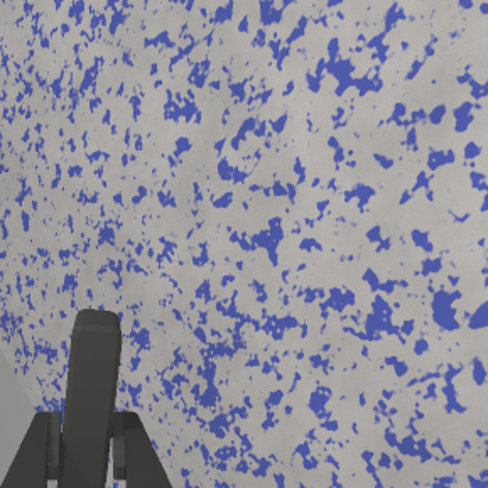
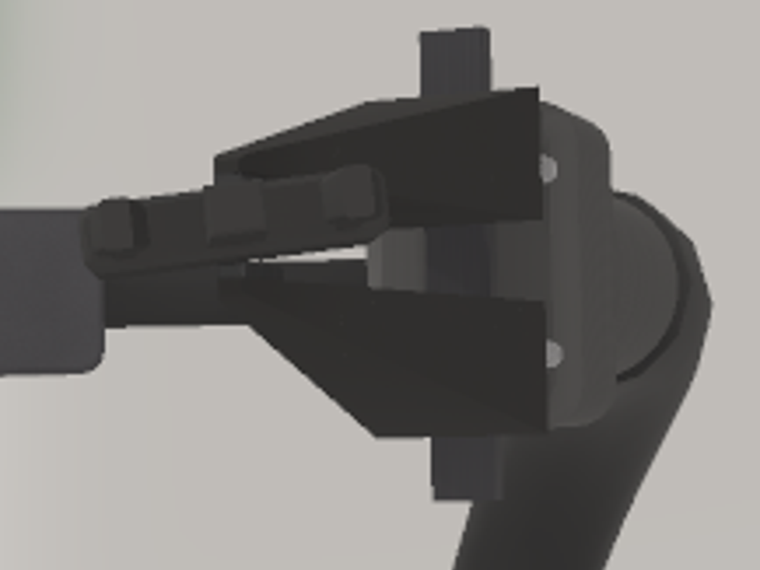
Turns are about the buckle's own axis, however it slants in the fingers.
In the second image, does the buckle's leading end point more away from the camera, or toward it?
toward
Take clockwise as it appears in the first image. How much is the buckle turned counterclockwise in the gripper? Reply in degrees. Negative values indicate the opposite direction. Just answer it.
-6
